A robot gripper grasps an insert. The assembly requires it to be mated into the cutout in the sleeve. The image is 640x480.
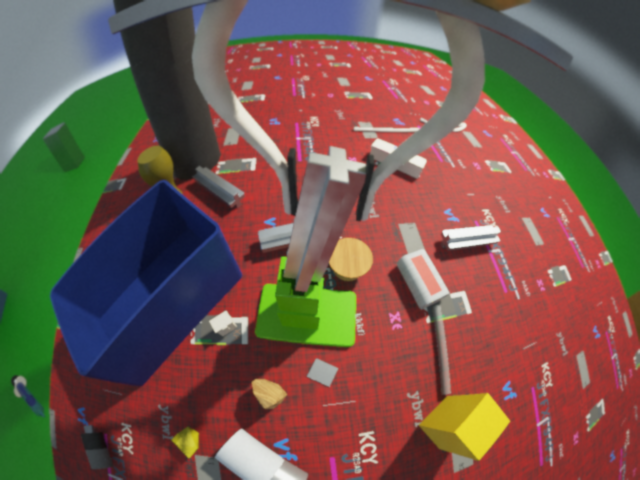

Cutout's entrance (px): (299, 277)
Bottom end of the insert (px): (302, 275)
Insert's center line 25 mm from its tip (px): (309, 250)
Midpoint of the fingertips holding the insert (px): (326, 213)
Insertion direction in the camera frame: [-0.04, 0.55, 0.84]
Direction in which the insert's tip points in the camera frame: [-0.22, 0.61, 0.76]
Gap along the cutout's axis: 5 mm
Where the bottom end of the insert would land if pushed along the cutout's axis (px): (302, 278)
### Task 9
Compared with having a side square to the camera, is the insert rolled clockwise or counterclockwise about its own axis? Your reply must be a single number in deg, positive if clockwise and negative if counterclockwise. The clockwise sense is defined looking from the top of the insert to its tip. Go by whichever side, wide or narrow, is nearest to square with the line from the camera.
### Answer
-11.3
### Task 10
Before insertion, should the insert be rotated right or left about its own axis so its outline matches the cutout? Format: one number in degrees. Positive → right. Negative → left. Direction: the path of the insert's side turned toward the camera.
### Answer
-2.3
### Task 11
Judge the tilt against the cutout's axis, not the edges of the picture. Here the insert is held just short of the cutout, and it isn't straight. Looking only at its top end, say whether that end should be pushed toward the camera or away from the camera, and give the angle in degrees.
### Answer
Toward the camera, 4.3°
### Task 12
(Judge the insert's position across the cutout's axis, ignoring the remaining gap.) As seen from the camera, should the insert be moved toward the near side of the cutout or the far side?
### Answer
far
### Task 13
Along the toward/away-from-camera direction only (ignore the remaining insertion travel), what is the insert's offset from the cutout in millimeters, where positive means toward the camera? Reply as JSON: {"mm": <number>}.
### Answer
{"mm": 1}
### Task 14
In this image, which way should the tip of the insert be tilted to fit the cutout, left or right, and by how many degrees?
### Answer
Right, 10.6 degrees
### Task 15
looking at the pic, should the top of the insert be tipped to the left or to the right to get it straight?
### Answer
left
